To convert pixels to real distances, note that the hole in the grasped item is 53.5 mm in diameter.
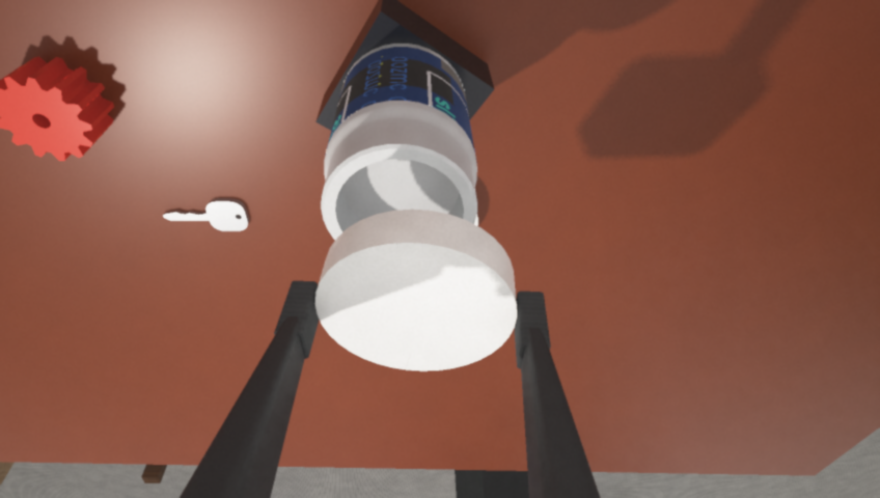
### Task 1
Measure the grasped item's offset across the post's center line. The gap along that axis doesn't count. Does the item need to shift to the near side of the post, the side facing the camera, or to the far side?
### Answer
near
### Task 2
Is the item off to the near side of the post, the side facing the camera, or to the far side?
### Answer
far
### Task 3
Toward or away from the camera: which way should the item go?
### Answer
Toward the camera
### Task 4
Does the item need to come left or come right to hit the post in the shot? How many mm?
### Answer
Left, 6.4 mm
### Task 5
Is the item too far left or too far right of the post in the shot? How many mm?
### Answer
Right, 6.4 mm
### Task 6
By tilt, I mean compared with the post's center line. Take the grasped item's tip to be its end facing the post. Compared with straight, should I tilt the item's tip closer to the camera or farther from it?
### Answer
Farther from the camera.
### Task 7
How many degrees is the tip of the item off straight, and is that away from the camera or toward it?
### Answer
2.4°, toward the camera
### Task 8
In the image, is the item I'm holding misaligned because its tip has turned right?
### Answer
Yes
